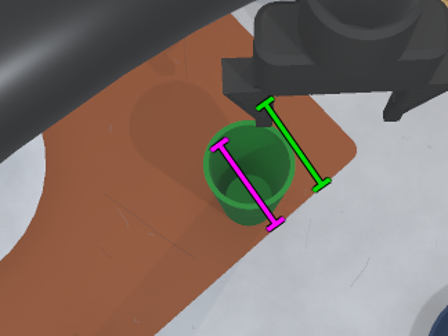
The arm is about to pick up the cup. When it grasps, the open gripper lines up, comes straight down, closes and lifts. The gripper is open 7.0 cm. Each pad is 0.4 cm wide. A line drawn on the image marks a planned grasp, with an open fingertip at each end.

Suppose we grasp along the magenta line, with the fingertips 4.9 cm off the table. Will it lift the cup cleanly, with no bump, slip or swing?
Yes
